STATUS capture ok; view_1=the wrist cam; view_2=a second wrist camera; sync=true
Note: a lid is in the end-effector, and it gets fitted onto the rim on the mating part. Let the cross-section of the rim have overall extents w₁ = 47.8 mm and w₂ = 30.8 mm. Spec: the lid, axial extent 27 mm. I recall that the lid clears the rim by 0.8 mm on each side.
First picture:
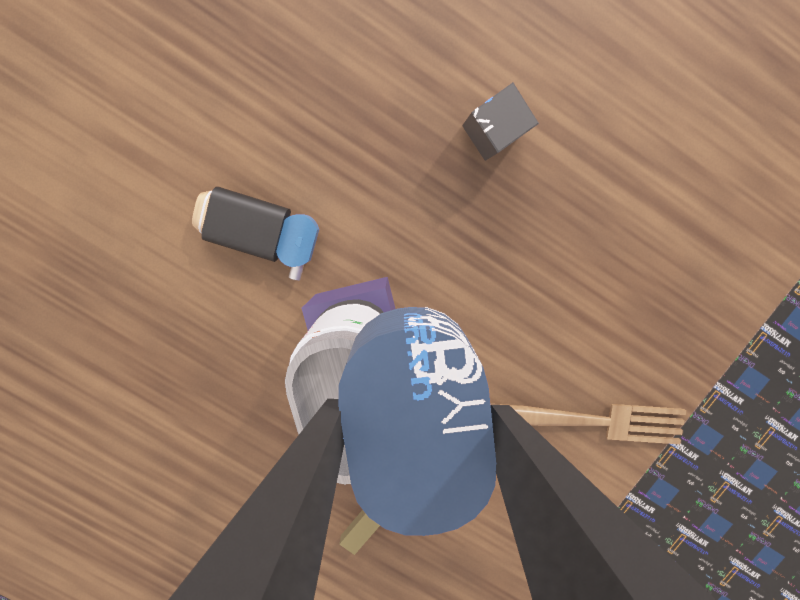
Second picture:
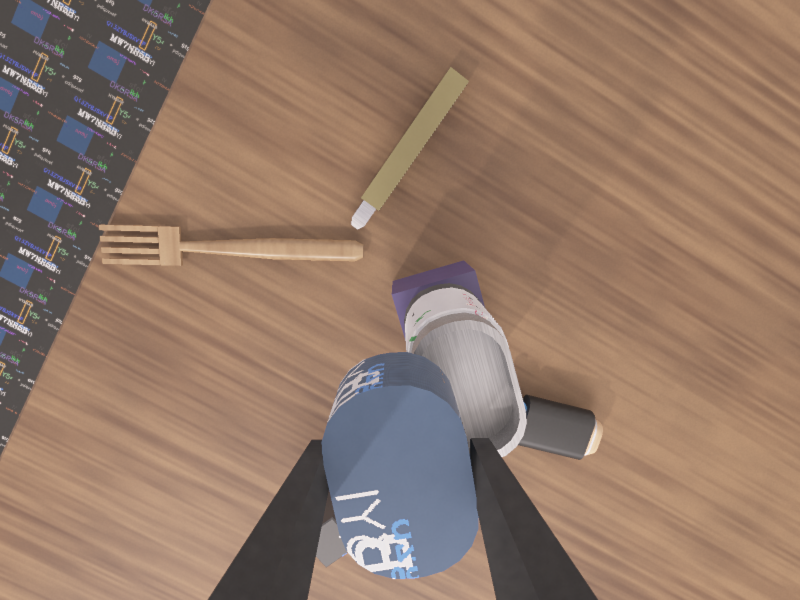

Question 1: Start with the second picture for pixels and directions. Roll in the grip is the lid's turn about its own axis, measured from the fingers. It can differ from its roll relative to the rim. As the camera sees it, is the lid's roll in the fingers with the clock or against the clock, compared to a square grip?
against the clock
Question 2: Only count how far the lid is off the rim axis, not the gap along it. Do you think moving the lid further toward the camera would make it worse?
No
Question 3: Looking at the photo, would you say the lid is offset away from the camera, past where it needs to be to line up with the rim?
Yes
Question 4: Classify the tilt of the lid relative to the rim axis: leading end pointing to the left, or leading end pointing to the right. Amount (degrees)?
0°
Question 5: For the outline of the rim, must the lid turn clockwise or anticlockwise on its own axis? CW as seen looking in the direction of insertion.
Anticlockwise
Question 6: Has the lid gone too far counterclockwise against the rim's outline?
No
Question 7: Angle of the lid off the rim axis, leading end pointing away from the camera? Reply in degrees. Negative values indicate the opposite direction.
0
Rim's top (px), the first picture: x=343, y=413
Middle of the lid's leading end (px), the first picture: x=415, y=395
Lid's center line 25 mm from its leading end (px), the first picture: x=418, y=433
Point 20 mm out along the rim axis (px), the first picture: x=334, y=443
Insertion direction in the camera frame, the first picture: [0.00, -0.17, 0.98]
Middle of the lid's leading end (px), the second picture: x=400, y=435
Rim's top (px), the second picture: x=469, y=394
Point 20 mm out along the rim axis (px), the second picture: x=480, y=423
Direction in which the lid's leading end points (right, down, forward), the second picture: [0.00, -0.20, 0.98]
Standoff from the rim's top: 7.7 mm
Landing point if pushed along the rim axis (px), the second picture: x=400, y=424
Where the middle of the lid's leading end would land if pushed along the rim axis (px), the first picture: x=414, y=386
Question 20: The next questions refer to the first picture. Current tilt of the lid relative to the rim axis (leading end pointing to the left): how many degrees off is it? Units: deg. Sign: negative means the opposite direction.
0
